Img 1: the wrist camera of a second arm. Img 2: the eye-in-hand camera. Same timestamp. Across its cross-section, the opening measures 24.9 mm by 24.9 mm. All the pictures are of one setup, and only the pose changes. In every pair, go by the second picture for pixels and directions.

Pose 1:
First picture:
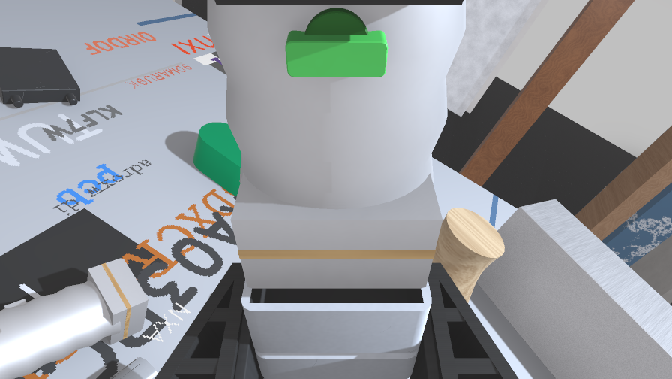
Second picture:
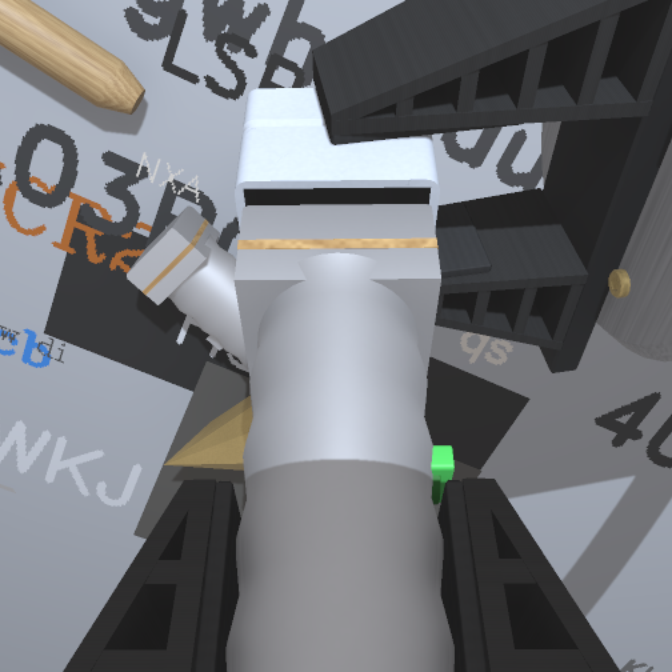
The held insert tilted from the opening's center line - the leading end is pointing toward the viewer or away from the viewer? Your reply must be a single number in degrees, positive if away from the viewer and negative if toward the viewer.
0
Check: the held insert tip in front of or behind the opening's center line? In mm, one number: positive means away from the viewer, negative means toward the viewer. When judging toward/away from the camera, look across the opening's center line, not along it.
0
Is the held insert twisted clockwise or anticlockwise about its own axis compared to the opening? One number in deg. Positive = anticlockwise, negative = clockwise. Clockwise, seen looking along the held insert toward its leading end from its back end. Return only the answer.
0

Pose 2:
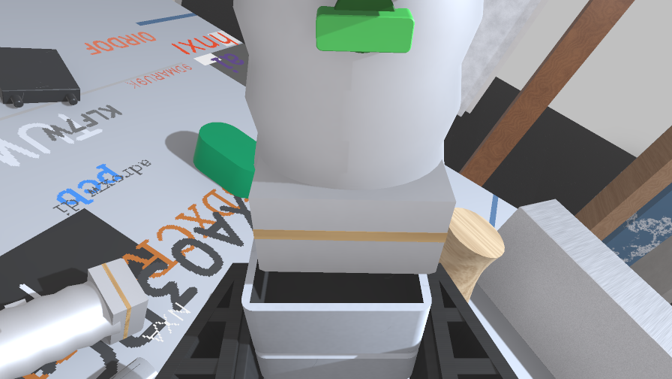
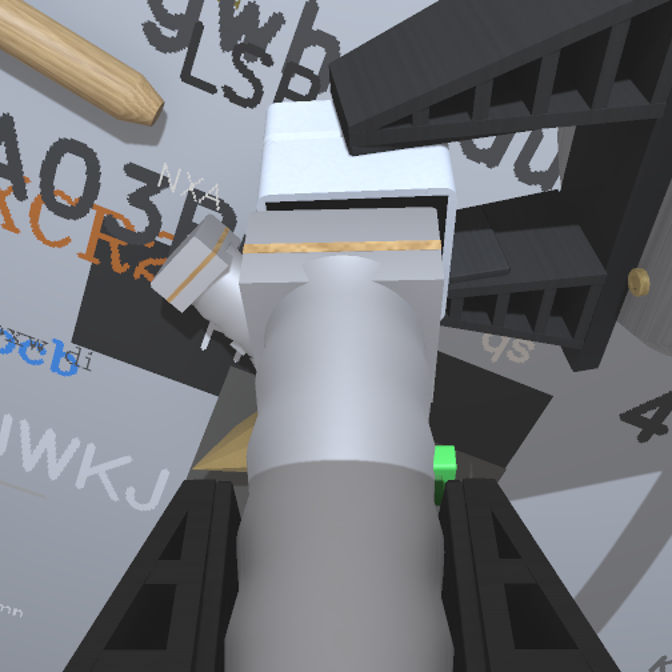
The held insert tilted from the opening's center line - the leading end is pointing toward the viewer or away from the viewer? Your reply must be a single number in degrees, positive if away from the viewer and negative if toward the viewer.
1
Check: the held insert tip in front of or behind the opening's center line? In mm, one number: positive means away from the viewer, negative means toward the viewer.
-2
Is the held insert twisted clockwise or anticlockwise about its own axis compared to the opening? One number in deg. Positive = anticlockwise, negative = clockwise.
0
